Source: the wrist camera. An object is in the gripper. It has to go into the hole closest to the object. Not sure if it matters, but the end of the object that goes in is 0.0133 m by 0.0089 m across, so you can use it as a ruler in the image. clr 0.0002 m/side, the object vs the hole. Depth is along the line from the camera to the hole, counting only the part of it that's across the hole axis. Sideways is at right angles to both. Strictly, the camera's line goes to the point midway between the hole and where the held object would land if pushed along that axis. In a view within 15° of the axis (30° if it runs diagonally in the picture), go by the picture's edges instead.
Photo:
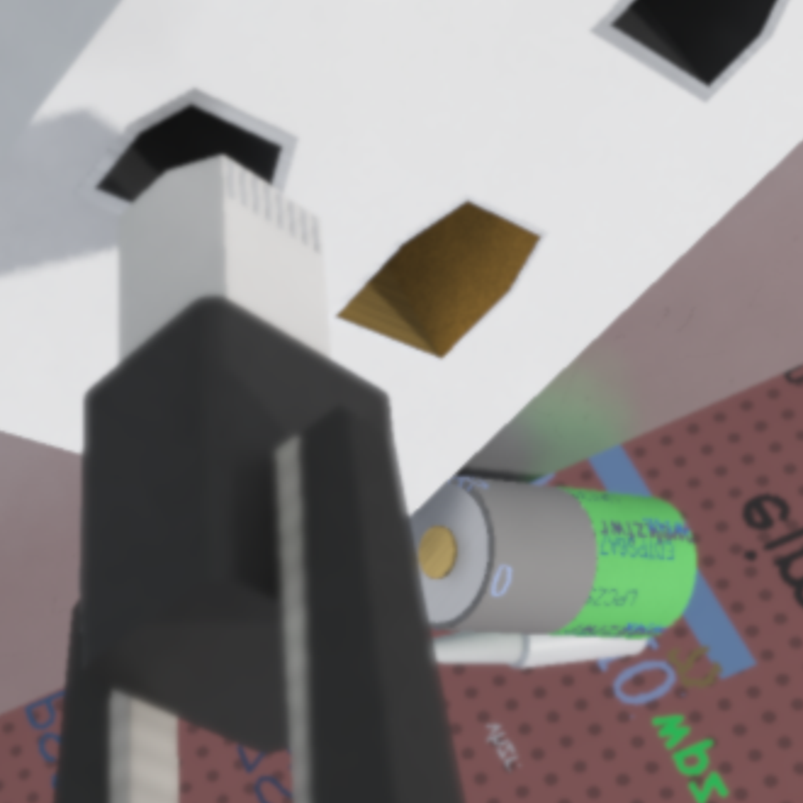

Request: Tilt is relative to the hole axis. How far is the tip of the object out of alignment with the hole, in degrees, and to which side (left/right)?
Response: 18 degrees, right
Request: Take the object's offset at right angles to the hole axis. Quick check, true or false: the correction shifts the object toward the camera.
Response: False
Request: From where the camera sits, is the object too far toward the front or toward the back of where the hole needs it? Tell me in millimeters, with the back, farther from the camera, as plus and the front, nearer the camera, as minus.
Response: -2 mm
